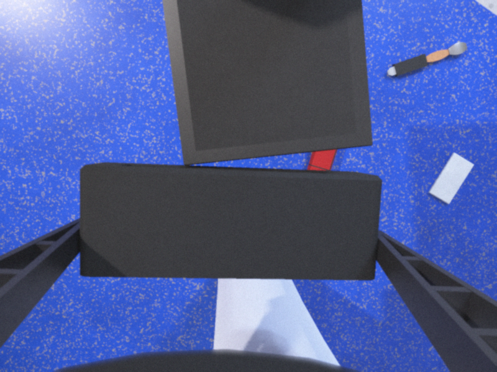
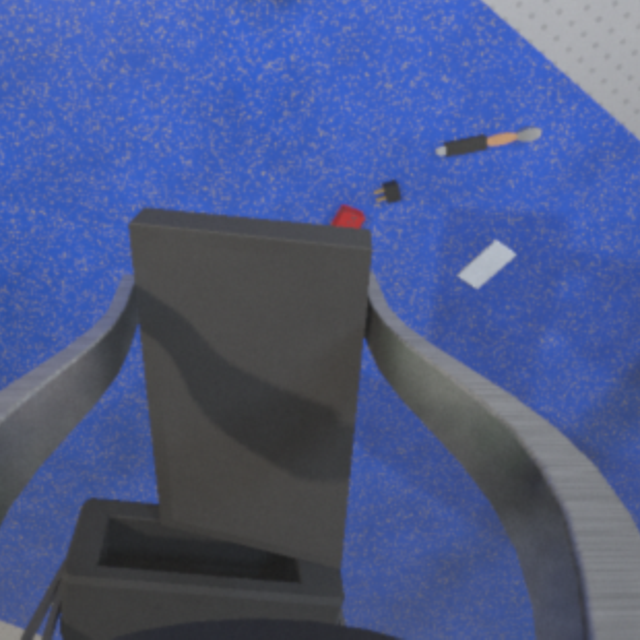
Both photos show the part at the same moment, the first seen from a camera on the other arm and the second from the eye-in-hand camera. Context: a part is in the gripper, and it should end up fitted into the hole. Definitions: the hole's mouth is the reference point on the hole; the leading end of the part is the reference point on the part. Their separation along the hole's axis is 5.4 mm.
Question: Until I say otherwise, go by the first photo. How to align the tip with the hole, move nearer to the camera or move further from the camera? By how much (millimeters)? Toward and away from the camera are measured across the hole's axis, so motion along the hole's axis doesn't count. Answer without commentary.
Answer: Nearer, 6 mm

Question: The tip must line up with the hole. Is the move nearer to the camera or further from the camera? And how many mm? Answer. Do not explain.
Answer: Nearer, 6 mm

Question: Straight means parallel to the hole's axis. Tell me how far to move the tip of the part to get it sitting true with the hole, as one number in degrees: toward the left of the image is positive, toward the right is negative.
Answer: 9°

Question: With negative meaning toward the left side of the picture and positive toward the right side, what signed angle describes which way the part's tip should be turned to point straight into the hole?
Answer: -9°

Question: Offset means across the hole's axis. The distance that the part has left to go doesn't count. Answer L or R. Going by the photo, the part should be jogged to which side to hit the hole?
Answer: L

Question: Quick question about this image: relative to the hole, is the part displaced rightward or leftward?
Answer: It's displaced rightward.

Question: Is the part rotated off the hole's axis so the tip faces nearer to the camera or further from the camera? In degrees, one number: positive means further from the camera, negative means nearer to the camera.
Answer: +1

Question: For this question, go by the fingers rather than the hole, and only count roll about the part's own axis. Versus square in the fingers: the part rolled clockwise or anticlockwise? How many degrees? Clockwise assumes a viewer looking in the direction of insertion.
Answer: Clockwise, 12°

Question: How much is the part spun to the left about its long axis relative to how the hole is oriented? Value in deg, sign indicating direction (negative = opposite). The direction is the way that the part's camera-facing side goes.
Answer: +12

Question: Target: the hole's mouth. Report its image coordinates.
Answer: (229, 168)

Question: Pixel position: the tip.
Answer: (275, 155)

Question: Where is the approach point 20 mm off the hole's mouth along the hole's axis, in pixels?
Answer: (231, 112)

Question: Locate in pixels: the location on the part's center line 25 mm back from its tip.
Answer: (268, 87)

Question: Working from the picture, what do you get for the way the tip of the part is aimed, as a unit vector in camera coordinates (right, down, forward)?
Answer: [0.11, 0.99, 0.11]

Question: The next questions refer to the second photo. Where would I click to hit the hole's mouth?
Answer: (202, 548)

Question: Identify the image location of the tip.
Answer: (250, 530)

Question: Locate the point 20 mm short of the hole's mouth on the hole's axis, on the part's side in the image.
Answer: (208, 512)

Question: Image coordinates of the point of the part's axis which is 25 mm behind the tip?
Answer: (249, 486)

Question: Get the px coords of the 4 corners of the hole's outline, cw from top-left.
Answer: (109, 516), (296, 533), (300, 582), (97, 564)

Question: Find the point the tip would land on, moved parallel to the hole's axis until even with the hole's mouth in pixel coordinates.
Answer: (248, 539)

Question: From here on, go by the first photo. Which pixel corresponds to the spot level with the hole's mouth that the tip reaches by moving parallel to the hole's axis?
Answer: (275, 169)

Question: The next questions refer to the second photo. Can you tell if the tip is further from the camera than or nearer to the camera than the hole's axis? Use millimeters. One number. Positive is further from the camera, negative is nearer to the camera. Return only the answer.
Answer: +7

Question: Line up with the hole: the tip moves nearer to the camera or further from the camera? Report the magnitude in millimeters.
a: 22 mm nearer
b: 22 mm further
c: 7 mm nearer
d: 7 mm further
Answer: c
